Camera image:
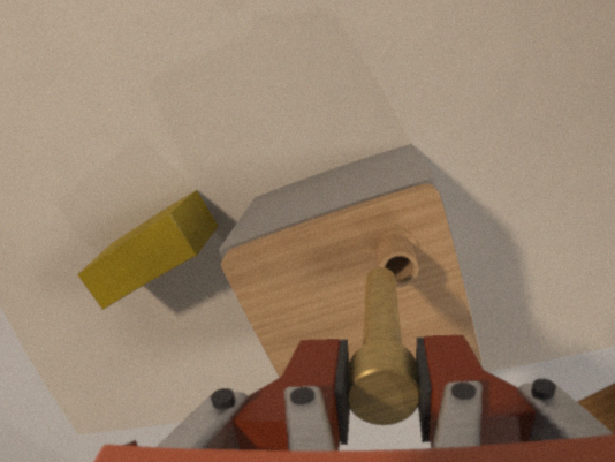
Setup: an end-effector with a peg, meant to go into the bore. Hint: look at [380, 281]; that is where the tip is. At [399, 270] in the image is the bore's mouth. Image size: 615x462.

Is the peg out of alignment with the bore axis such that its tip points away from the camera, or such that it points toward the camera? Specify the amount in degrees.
2 degrees away

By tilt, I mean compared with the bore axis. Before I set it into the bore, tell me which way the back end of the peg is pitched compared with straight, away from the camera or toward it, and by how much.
Toward the camera by 2°

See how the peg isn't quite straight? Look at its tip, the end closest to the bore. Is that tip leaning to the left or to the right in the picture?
Right

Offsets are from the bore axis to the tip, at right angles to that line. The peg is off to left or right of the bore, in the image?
Left

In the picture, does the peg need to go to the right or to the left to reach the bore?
It needs to go to the right.

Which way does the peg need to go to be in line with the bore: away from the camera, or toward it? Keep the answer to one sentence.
It needs to go away from the camera.

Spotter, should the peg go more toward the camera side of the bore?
No
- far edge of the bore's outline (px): [401, 282]
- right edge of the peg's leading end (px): [395, 279]
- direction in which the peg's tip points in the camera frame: [0.02, -0.51, 0.86]
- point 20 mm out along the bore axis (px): [404, 297]
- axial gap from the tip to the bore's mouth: 12.1 mm
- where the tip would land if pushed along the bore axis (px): [378, 265]
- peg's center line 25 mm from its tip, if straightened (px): [385, 322]
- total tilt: 3 degrees
